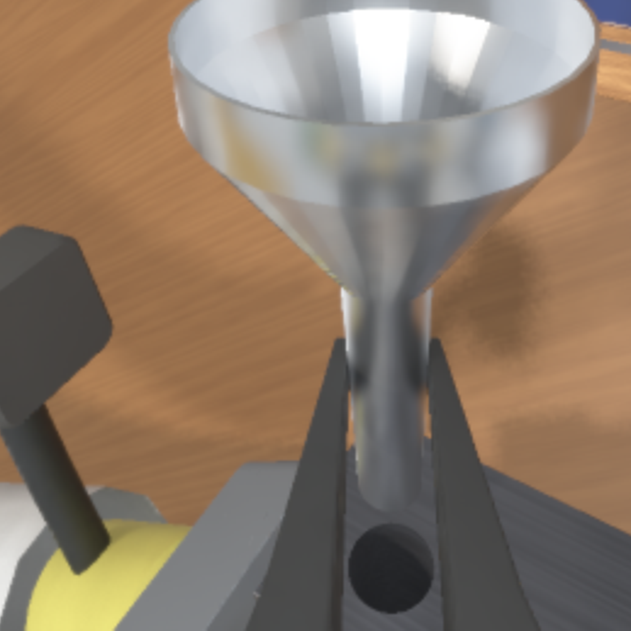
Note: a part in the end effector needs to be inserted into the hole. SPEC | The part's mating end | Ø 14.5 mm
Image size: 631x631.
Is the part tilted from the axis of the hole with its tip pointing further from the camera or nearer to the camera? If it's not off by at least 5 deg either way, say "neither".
neither
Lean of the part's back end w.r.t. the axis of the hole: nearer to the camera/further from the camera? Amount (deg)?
1 deg further
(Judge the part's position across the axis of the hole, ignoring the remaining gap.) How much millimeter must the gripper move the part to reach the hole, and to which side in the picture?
1.1 mm to the left
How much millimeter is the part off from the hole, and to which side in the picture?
1.1 mm to the right
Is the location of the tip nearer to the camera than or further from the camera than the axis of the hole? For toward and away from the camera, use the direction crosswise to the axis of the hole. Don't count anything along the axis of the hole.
further
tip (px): [389, 480]
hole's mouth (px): [390, 566]
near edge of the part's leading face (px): [392, 511]
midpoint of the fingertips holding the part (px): [387, 352]
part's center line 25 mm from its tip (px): [388, 382]
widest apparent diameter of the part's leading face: 64 px
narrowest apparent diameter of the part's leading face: 59 px
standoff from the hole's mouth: 12.1 mm
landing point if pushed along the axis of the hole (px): [393, 522]
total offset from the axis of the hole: 7.9 mm
